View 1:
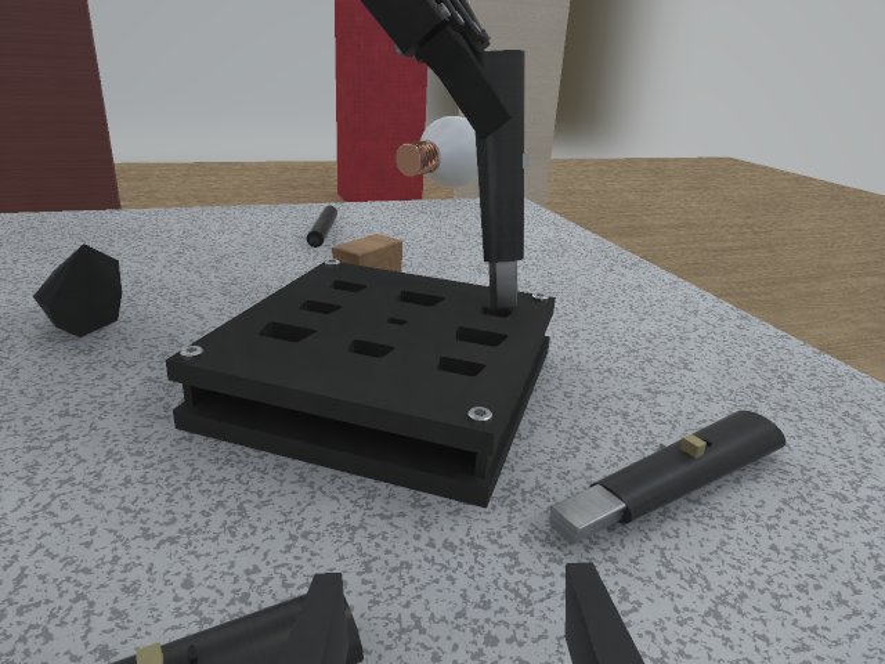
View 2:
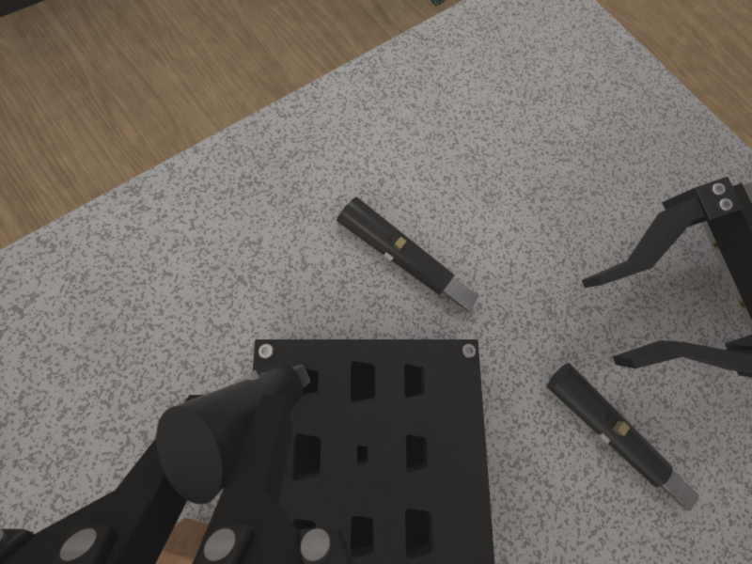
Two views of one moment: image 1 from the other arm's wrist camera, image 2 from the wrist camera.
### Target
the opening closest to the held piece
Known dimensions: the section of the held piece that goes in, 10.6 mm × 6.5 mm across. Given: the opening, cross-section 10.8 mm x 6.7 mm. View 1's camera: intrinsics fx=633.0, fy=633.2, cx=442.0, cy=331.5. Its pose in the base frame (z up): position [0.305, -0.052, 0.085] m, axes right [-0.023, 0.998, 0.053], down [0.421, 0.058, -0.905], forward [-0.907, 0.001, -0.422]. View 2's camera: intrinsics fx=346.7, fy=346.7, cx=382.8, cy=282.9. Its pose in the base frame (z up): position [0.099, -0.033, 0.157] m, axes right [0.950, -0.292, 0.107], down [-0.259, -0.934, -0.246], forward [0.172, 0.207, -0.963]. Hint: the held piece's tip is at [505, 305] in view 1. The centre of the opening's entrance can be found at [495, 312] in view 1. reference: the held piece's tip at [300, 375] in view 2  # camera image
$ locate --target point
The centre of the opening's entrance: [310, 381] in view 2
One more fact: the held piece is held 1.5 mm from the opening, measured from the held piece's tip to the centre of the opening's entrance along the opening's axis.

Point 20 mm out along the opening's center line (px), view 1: [500, 261]
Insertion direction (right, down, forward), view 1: [-0.05, 0.91, 0.42]
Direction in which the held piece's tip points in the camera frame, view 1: [0.06, 0.96, 0.28]
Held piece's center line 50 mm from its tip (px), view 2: [261, 403]
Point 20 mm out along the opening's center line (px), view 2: [305, 383]
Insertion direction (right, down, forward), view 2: [-0.11, 0.25, 0.96]
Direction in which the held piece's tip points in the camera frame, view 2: [0.00, 0.10, 1.00]
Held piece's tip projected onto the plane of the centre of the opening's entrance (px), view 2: [301, 375]
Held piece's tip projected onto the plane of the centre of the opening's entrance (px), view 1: [504, 309]
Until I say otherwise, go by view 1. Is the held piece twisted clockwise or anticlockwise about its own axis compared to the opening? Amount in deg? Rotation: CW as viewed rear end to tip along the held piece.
Anticlockwise, 25.8 degrees
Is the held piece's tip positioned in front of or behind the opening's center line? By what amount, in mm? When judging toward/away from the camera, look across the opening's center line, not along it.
Behind, 4 mm
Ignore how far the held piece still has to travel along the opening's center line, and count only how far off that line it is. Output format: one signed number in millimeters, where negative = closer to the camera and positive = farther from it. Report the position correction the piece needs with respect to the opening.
-4
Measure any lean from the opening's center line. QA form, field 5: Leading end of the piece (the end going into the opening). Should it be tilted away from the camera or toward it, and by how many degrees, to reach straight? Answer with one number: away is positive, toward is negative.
7.7°
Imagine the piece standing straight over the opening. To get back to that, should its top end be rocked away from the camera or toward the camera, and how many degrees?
Toward the camera, 7.7 degrees.
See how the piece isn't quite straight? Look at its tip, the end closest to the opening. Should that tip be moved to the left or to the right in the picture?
Left
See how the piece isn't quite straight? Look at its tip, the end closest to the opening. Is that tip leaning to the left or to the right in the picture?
Right
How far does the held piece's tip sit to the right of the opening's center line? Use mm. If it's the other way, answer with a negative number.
3
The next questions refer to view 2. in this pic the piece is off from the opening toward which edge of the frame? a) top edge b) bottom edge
a
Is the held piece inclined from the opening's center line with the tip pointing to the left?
No
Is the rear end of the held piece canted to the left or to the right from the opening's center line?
Left
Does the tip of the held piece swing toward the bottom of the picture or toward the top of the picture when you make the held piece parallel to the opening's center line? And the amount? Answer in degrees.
Down, 8.7 degrees
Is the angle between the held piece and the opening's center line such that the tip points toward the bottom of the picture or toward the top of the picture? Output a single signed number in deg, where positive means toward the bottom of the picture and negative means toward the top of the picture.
-8.7
